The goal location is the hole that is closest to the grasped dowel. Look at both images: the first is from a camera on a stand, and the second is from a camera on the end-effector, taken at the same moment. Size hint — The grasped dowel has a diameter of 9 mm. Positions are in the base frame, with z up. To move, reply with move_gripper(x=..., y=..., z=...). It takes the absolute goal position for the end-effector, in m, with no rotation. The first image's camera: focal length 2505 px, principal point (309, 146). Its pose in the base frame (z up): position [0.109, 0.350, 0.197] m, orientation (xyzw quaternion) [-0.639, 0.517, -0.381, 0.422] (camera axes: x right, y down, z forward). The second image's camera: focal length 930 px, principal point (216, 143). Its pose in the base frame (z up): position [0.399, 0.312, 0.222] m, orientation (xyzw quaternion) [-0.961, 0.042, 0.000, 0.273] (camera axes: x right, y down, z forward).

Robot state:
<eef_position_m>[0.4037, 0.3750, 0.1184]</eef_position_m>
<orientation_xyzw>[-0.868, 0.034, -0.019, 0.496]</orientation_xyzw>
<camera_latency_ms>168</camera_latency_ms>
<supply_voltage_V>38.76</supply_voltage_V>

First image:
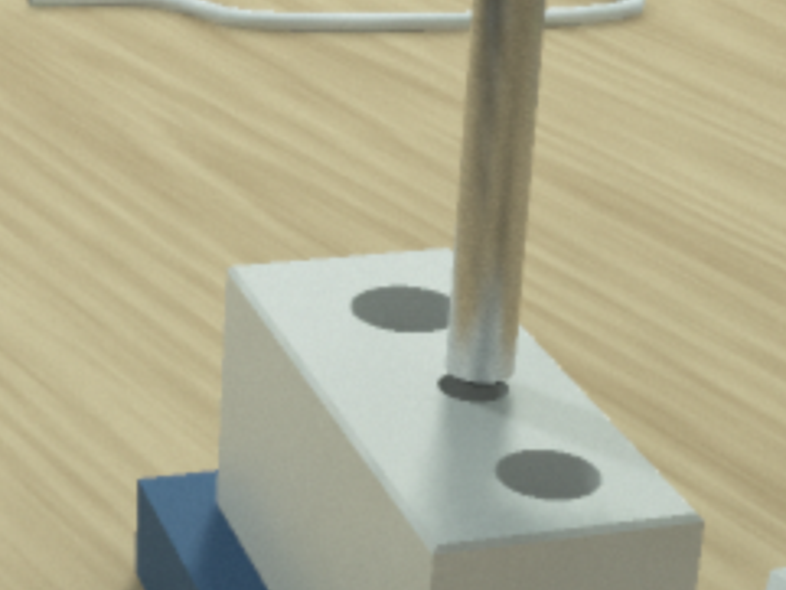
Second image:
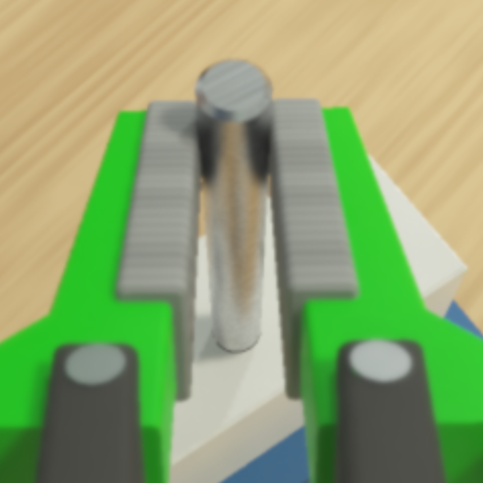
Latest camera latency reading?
168 ms
